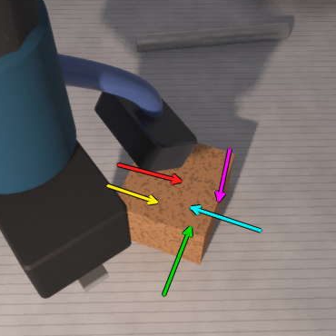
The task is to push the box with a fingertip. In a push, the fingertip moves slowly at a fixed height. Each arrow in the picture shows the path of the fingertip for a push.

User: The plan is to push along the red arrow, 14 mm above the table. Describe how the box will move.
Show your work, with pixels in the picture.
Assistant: The push goes from (118, 164) to (180, 180).
In the picture, it goes mostly right.
The center of mass is at (175, 195). Projected to the push's height, it's at (175, 203).
The push's line passes above the center of mass.
Pushing right, above the center of mass, turns it clockwise.
Answer: It slides, and turns clockwise by about 30° (seen from above).
